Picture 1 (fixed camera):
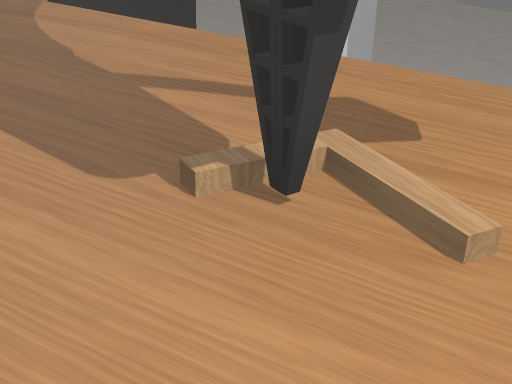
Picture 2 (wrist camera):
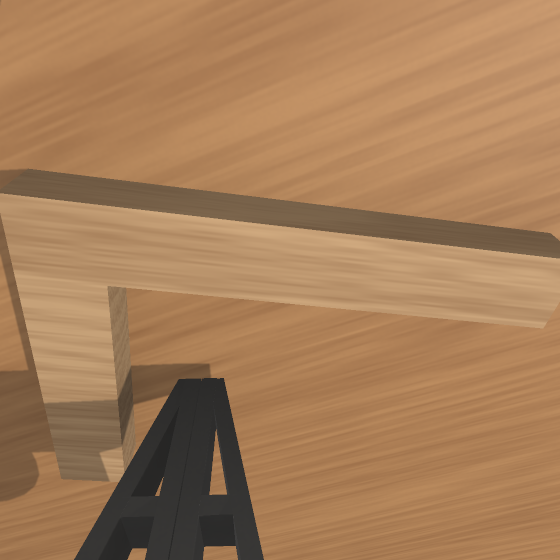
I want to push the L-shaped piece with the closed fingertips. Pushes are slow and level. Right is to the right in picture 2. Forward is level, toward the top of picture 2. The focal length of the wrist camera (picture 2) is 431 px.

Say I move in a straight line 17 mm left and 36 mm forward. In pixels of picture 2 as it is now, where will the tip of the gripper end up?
(86, 248)

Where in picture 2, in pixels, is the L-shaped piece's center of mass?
(210, 307)

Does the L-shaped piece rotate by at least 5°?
Yes
